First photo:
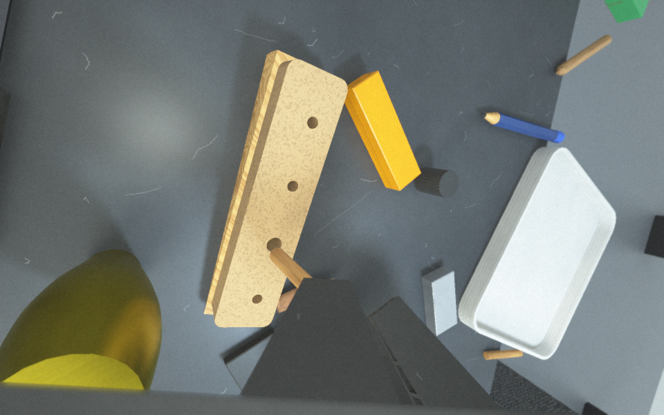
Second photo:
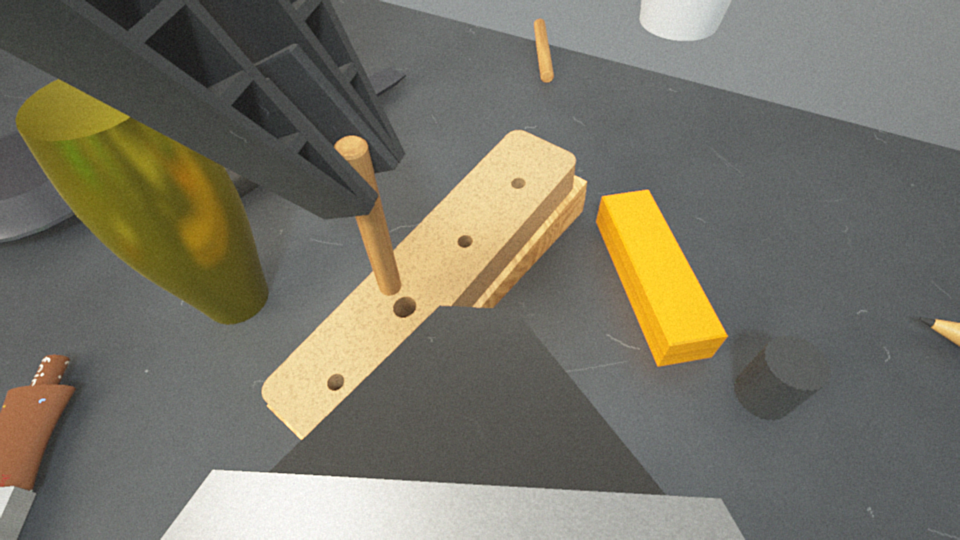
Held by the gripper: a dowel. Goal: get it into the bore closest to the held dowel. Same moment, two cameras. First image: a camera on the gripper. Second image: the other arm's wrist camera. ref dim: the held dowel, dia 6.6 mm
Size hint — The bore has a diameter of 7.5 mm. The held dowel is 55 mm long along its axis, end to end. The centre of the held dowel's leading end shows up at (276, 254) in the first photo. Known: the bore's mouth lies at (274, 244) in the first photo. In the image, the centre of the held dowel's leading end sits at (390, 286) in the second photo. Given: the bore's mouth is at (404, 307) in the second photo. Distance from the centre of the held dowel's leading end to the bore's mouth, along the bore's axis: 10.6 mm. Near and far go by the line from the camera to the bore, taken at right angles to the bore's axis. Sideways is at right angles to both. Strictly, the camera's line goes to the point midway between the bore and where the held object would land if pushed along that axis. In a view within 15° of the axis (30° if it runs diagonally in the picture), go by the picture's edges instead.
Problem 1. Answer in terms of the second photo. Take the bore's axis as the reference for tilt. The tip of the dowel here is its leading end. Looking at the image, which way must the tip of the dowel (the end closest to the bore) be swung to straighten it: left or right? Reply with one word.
right
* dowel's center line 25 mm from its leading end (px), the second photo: (375, 235)
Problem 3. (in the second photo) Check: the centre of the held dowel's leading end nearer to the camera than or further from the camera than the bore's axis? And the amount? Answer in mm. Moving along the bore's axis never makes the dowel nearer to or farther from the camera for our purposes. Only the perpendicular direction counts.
2 mm further
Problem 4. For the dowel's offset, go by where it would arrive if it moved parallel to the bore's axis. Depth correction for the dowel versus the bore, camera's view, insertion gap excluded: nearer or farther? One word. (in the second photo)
nearer
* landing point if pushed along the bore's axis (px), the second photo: (399, 303)
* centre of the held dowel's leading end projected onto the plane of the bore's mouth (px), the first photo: (269, 244)
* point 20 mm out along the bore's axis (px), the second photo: (387, 273)
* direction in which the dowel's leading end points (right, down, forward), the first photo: [-0.52, -0.26, 0.82]
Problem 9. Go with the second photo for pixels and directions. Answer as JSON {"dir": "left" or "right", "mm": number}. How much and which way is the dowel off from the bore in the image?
{"dir": "left", "mm": 1}
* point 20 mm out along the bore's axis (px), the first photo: (287, 265)
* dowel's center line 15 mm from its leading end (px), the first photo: (290, 268)
